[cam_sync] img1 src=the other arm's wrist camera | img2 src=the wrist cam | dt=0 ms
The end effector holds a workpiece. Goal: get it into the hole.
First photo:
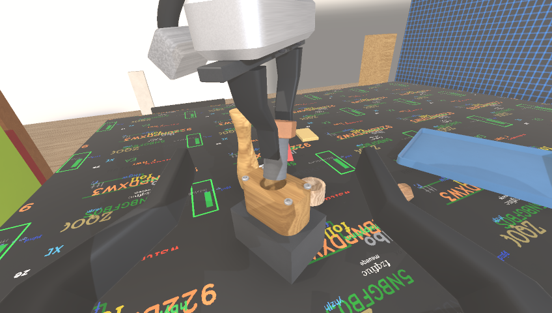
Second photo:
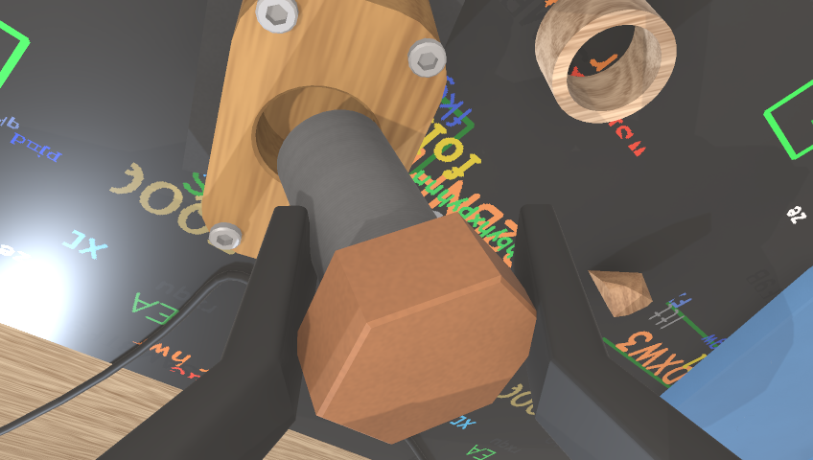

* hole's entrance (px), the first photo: (273, 182)
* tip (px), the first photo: (274, 176)
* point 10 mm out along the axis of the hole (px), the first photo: (272, 171)
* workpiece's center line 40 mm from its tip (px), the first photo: (277, 128)
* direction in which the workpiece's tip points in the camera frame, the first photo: [-0.06, 0.97, 0.22]
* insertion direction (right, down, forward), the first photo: [0.04, 0.88, 0.47]
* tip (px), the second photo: (333, 159)
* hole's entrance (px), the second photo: (318, 143)
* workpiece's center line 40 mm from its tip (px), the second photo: (421, 332)
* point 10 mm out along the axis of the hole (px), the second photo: (317, 178)
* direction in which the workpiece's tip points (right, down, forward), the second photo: [-0.37, -0.63, 0.68]
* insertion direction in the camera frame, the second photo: [-0.10, -0.69, 0.72]
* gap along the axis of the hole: 4.0 mm
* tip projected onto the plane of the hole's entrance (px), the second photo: (333, 145)
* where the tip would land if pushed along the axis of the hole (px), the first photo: (274, 180)
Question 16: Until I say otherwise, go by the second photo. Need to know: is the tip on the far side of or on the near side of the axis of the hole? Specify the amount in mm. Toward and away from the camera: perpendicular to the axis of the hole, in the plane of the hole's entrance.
far side, 0.4 mm
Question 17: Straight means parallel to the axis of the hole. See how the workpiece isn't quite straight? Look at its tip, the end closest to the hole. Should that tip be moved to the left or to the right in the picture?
Right
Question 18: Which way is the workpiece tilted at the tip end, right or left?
Left
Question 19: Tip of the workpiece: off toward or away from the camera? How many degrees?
Away, 2.3°
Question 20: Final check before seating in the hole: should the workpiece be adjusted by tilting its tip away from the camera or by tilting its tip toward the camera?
It should be adjusted by tilting its tip 2.3° toward the camera.
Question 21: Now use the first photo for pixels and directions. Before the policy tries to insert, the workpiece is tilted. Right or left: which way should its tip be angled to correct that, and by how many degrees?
Right, 6.2 degrees
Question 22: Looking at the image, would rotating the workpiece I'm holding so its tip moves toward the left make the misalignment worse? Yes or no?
Yes
